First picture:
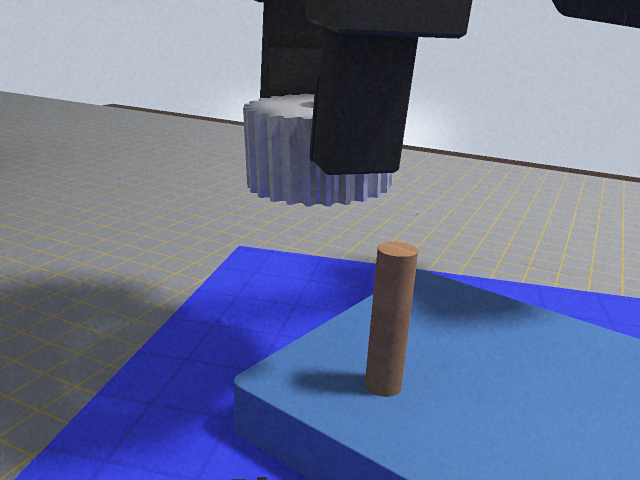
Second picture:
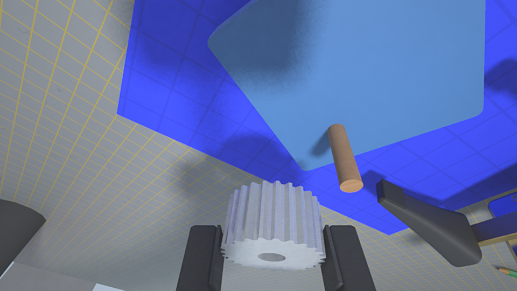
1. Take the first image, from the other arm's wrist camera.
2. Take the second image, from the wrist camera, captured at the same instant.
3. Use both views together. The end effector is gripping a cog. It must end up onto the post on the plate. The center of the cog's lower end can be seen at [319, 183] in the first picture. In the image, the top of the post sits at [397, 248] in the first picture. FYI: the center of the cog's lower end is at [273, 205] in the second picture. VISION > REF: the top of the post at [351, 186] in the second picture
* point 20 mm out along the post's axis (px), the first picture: [406, 170]
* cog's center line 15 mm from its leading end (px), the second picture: [272, 238]
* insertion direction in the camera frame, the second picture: [0.08, -0.69, 0.72]
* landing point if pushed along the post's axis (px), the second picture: [273, 192]
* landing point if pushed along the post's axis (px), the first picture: [318, 207]

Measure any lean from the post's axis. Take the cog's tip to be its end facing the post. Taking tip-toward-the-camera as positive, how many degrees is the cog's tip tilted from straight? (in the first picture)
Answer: -2 degrees

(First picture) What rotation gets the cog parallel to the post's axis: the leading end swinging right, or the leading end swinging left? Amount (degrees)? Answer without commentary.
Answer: 3° left

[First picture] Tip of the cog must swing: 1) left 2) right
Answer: 1

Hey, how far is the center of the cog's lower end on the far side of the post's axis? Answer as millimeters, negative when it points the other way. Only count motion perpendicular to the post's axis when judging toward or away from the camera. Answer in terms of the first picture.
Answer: 28.5

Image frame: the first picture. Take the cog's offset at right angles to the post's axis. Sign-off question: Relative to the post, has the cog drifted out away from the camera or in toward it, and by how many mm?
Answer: Out away from the camera, 28.5 mm

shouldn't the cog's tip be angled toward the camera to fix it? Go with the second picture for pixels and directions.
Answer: no
